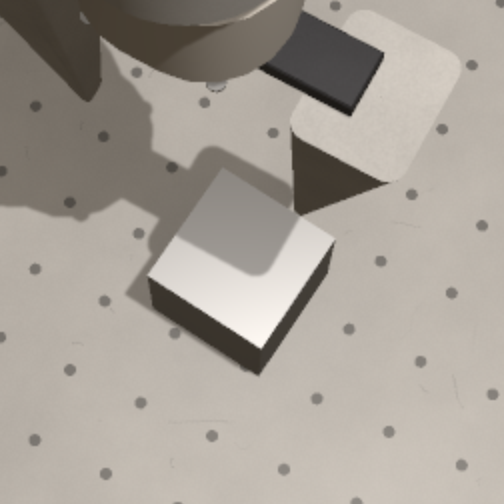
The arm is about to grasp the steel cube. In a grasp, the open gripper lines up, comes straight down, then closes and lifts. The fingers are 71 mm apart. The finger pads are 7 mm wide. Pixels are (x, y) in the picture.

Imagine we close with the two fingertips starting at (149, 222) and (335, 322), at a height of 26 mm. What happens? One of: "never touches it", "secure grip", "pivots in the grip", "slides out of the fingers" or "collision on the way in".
secure grip
